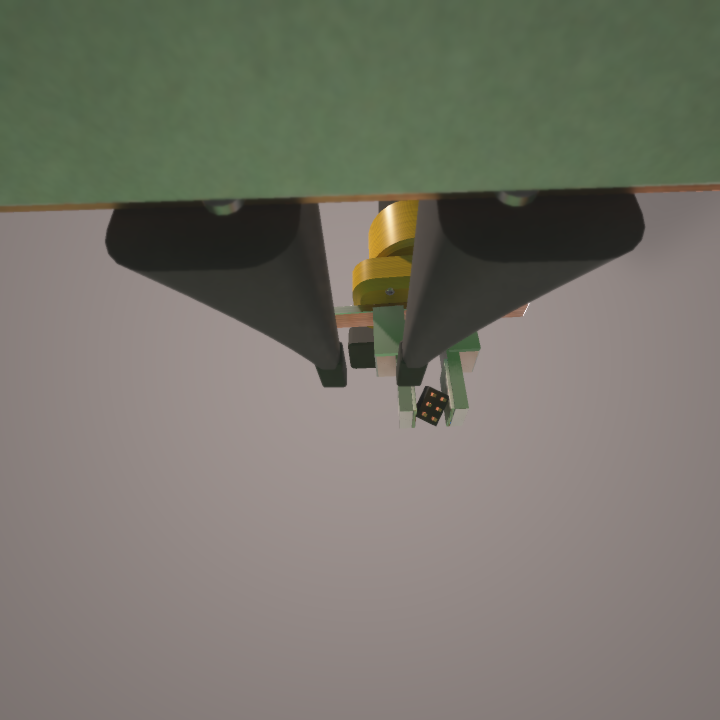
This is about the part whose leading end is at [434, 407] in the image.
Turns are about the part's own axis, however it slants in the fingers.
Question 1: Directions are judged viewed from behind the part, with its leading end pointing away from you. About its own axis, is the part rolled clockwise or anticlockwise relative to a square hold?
Anticlockwise
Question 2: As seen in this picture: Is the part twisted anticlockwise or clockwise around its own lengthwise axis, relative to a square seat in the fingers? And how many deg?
Clockwise, 29 deg
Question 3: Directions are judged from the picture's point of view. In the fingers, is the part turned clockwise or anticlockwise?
Clockwise
